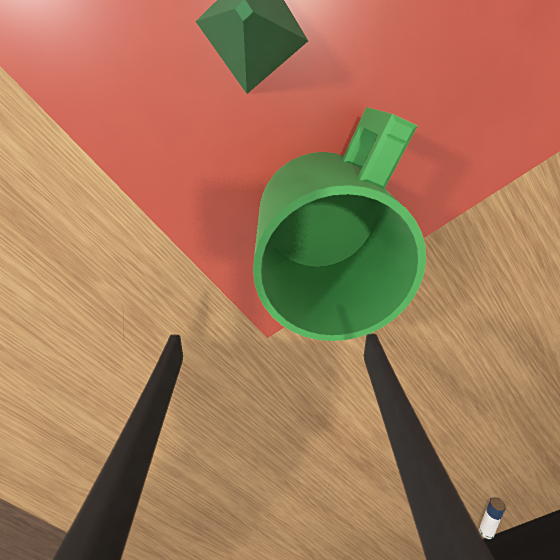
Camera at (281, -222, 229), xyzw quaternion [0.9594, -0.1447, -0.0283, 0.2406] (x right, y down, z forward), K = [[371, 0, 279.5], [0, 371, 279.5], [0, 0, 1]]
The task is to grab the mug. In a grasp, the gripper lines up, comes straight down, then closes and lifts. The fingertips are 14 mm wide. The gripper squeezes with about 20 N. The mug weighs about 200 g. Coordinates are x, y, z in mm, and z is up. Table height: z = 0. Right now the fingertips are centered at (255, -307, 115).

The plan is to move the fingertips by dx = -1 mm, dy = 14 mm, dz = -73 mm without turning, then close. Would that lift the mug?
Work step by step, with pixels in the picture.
Open fingertips: (199, 241) and (329, 241)
Their height above the table: 42 mm
Way in: clear.
The fingers overlap it by 39 mm from their tips.
Width at the pads: 4 mm
Once gripped, the pads press on it head-on.
Weight: about 200 g
Center of mass: (330, 224), 39 mm horizontally from the middle of where it's gripped
The pads can hold that.
Answer: Yes.
